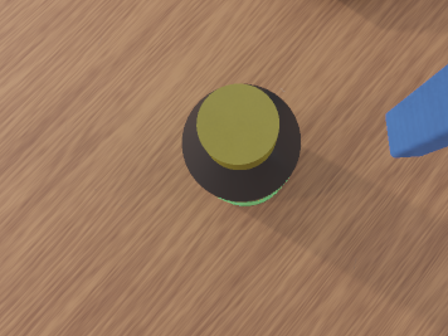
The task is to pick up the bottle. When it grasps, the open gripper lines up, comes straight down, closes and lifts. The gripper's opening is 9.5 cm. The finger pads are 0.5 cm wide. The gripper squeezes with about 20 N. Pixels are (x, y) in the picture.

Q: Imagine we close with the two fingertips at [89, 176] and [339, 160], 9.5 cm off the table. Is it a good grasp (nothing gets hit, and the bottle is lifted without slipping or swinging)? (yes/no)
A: no
